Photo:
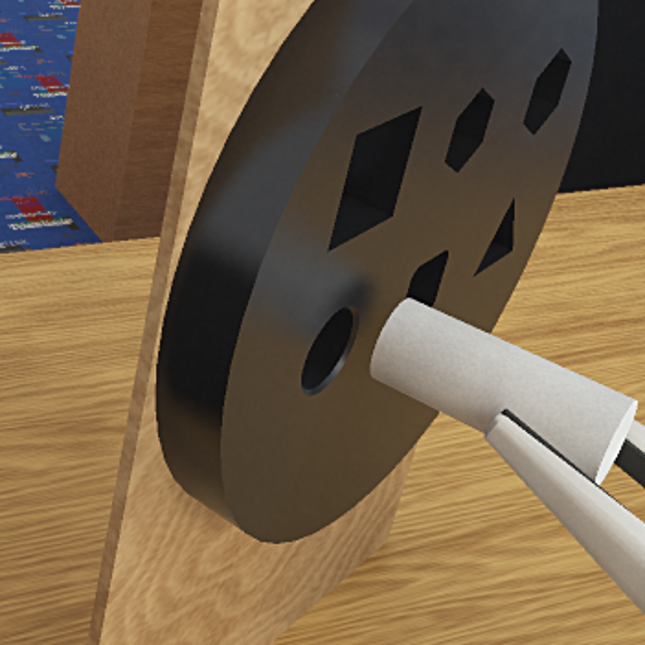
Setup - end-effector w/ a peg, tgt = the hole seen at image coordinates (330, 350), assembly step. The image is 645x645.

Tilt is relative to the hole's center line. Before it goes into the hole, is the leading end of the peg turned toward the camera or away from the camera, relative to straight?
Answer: toward
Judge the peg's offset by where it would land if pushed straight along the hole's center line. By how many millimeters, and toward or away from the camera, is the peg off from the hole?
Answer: 17.8 mm away from the camera.
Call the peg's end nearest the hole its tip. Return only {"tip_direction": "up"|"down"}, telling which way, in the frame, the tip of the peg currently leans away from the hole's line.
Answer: {"tip_direction": "down"}
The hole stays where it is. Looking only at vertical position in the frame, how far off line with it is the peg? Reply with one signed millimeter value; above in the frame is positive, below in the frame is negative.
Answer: +11.1 mm
